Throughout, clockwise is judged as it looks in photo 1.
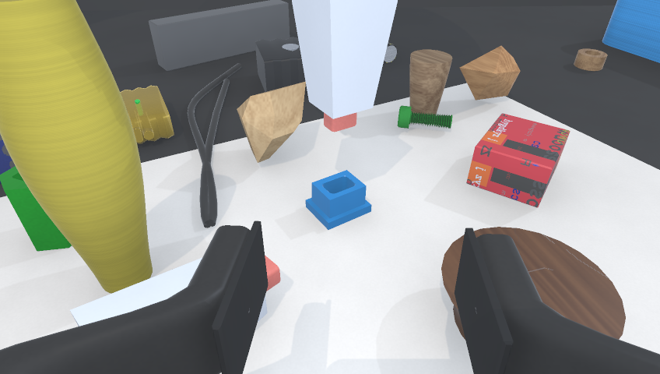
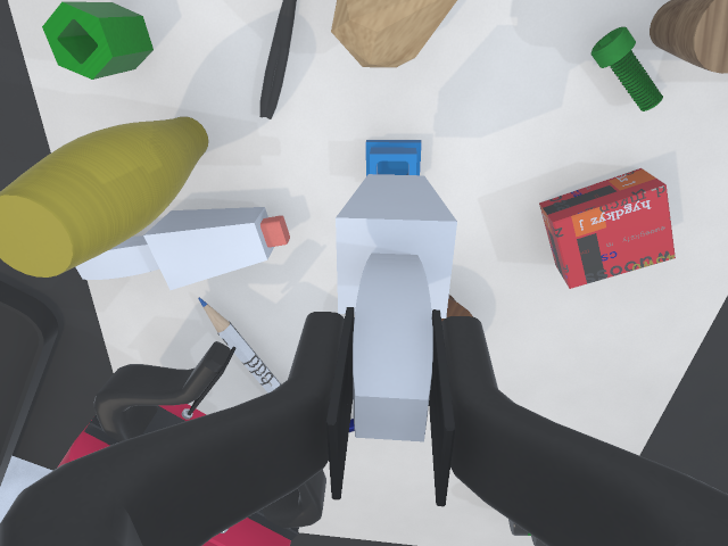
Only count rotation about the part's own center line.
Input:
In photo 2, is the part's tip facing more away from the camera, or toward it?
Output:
Away
